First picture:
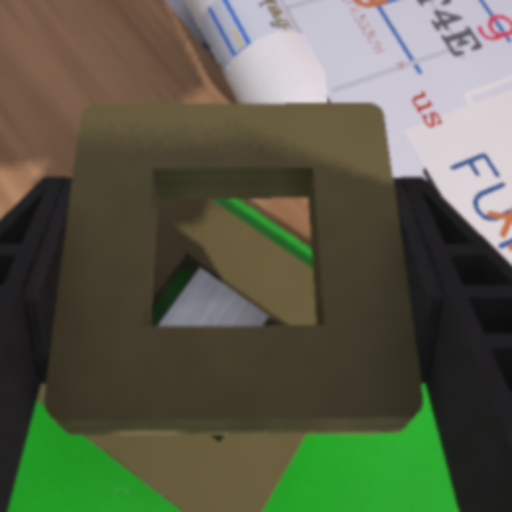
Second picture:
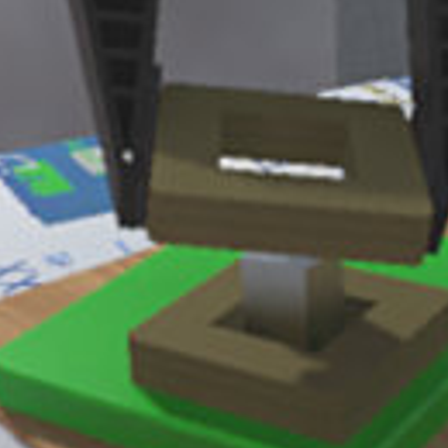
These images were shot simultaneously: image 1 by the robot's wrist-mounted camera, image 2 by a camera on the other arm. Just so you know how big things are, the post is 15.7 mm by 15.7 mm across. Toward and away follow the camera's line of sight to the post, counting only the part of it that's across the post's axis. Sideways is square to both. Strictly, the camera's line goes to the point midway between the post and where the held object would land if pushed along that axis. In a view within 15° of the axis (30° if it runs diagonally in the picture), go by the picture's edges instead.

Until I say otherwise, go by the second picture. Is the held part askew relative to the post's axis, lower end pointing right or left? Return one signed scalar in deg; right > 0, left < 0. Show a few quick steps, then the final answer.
Lower end at (281, 192)
10 mm back along its center line: (286, 148)
If it were straight, that would be at (279, 146)
The difference has a component of 7.2 px right
At about 4.93 px/mm, that's 7.2 / 4.93 = 1.5 mm
Its rear end leans asin(1.5 / 10) = 9° that way, so its lower end points left
Final answer: -9
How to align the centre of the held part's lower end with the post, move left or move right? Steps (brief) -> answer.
Lower end at (281, 192), post at (292, 249)
Gap along the axis ≈ 15.6 mm
Pushed straight on, it lands at (283, 261)
Its miss has a component of 9.0 px left
Scale that way ≈ 4.75 px/mm
Offset = 9.0 / 4.75 = 1.9 mm
Final answer: Right
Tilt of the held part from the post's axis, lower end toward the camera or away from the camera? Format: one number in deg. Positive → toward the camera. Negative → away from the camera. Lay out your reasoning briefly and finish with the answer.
If it were straight, the held part would be seen about 68° from end-on
It's seen about 63° from end-on
Its rear end leans 68 - 63 = 5° toward the camera, so its lower end points away from the camera
Final answer: -5
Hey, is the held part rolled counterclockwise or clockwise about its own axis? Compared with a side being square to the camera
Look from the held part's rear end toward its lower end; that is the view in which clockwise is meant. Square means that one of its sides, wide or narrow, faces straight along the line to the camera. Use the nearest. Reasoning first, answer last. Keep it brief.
Across its lower end, its midline runs from (152, 180) to (409, 203)
Square to the camera, that would run from (153, 175) to (410, 209)
So it's rolled about 5° counterclockwise
Final answer: Counterclockwise
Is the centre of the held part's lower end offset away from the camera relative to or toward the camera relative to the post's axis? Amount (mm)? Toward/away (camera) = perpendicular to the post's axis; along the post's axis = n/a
6.2 mm toward
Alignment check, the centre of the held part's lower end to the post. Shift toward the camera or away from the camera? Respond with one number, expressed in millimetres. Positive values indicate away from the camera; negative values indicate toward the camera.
6.2
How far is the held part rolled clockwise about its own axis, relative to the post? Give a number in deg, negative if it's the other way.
-34
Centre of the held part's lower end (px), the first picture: (233, 269)
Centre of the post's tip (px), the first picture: (210, 325)
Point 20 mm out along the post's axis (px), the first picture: (224, 297)
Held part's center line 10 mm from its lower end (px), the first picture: (232, 244)
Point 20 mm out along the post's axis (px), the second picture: (289, 161)
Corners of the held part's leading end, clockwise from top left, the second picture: (158, 127), (396, 148), (425, 268), (145, 244)
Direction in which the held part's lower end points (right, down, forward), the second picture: [-0.09, 0.91, 0.40]
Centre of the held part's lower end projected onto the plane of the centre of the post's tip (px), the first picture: (221, 293)
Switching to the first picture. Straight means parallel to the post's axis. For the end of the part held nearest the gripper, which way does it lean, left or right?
left
